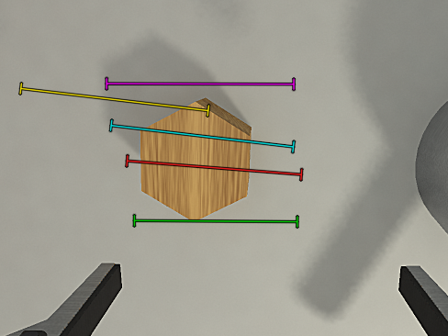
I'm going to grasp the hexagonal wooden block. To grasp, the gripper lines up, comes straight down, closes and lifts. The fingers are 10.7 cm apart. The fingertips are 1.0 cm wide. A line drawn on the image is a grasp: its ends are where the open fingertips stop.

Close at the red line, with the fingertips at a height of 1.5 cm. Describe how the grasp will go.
It's held firmly, and lifts cleanly.
